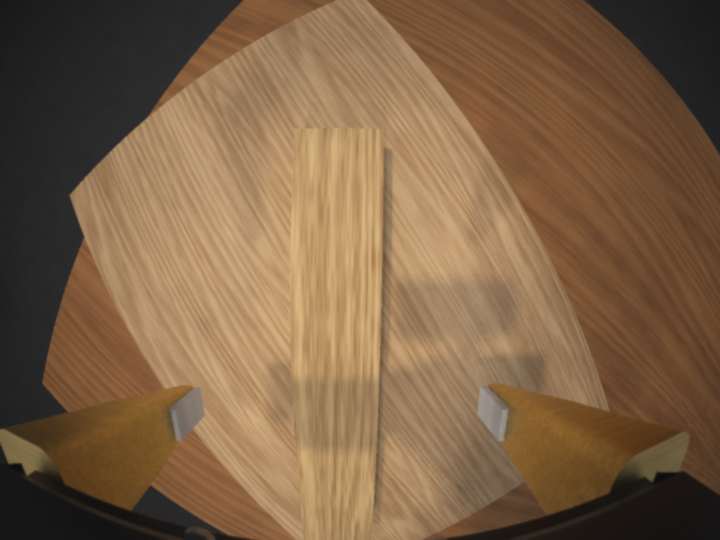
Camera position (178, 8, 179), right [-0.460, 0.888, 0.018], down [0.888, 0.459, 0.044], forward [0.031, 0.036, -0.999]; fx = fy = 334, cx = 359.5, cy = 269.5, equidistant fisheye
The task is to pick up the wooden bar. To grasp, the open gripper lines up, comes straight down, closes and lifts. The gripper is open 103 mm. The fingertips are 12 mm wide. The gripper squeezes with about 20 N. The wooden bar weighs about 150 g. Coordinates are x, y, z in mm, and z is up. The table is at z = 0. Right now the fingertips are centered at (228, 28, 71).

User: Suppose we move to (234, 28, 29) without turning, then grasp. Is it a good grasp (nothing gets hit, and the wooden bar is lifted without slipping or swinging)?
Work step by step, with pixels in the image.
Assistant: Open fingertips: (234, 377) and (443, 376)
Their height above the table: 29 mm
Way in: clear.
Between the pads: nothing. They close 4 mm short of it.
Answer: No
